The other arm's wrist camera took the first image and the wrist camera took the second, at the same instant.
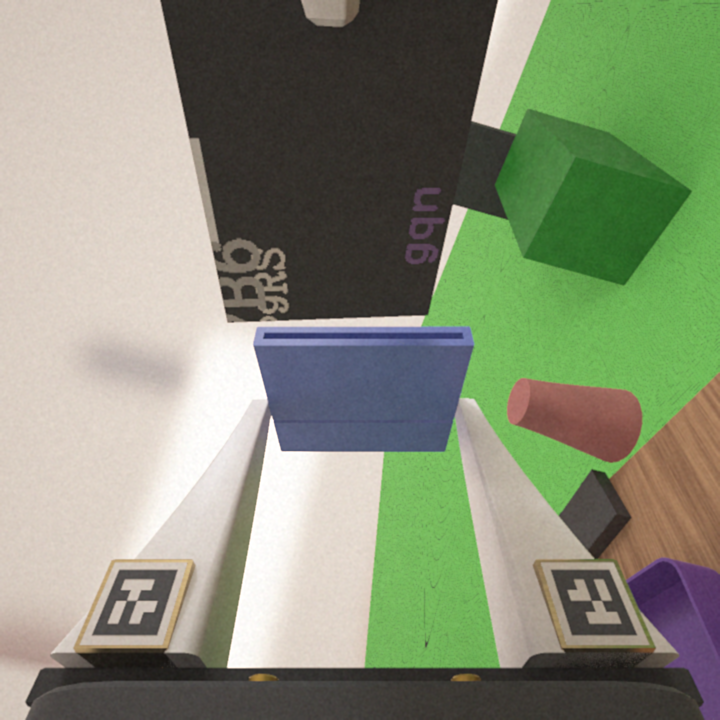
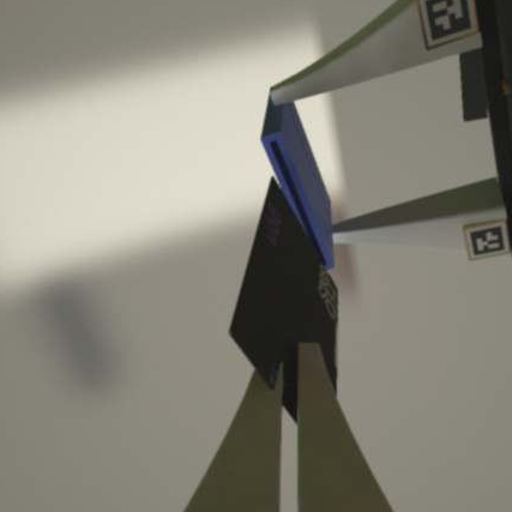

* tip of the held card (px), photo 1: [330, 318]
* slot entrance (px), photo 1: [363, 335]
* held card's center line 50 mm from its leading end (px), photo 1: [333, 115]
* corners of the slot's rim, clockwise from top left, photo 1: [264, 332], [462, 332], [464, 339], [262, 339]
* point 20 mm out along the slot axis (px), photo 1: [363, 277]
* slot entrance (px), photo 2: [300, 208]
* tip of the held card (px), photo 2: [307, 236]
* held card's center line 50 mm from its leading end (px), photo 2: [297, 319]
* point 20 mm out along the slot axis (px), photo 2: [299, 237]
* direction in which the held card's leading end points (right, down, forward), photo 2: [0.07, -0.59, 0.81]
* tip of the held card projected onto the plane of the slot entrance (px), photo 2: [307, 228]
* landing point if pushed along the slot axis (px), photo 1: [331, 334]
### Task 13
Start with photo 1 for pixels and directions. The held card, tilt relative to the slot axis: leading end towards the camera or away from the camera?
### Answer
towards
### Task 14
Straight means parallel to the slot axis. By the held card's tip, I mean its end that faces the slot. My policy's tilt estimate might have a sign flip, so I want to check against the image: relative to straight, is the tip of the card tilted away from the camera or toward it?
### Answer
The tip is tilted toward the camera.
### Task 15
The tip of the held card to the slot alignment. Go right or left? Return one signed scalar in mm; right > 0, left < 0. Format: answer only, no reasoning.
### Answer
8.8
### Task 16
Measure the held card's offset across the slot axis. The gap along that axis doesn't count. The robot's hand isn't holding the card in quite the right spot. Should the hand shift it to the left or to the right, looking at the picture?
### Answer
It should shift it to the right.
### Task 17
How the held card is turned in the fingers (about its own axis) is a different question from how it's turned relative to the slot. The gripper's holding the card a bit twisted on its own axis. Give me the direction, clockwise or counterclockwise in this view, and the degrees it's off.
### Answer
Counterclockwise, 29°
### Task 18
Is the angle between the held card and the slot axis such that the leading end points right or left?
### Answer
left
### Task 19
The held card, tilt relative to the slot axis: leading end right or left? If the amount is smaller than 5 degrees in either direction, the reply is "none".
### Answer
none
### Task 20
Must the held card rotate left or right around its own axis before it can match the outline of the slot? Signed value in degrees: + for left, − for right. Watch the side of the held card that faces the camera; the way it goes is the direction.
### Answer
7
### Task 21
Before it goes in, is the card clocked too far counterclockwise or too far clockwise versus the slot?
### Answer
counterclockwise
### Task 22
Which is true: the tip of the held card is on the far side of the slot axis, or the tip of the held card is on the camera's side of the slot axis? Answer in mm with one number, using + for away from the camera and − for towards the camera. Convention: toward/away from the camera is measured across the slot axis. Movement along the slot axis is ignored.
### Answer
0.9
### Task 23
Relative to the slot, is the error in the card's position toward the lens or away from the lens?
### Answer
Away from the lens
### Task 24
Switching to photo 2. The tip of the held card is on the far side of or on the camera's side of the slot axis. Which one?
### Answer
far side
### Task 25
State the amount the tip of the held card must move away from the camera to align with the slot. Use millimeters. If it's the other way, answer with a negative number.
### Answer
-8.5
